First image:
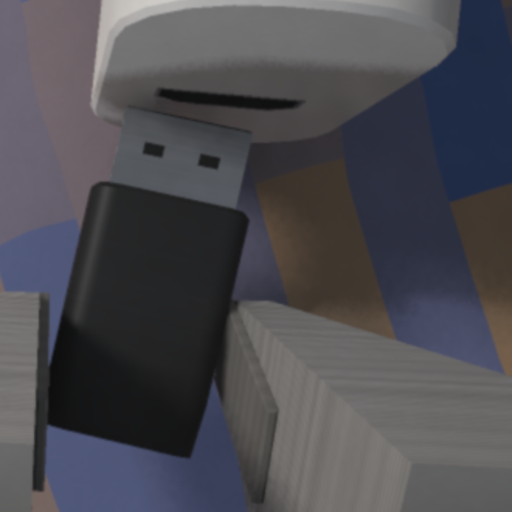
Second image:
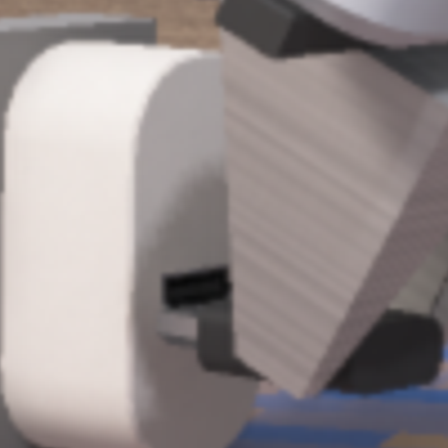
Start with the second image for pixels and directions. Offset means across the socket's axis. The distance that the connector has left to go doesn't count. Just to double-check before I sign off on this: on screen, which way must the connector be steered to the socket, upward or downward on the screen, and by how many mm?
Upward, 4.3 mm
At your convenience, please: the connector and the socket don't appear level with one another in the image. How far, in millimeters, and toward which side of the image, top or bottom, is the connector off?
Toward the bottom, 4.3 mm
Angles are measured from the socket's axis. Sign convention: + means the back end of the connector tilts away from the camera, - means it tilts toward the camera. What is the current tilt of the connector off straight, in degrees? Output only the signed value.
-7
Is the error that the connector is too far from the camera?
No
